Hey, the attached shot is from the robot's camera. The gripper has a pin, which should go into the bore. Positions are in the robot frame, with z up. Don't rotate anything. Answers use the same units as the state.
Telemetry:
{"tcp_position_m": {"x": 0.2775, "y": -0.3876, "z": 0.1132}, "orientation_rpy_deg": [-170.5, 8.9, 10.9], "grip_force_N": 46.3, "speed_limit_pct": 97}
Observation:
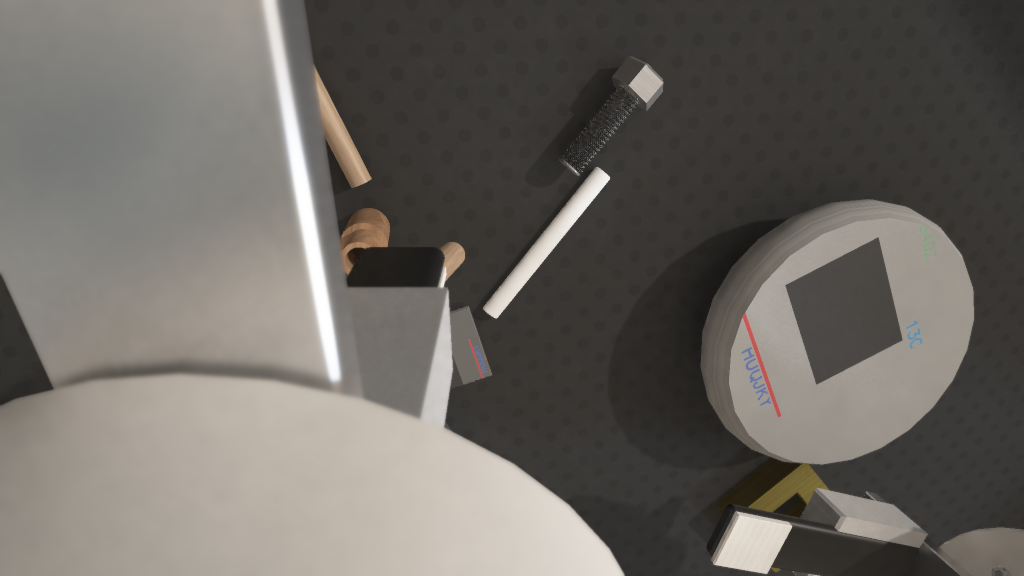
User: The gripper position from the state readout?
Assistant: {"x": 0.2775, "y": -0.3876, "z": 0.1132}
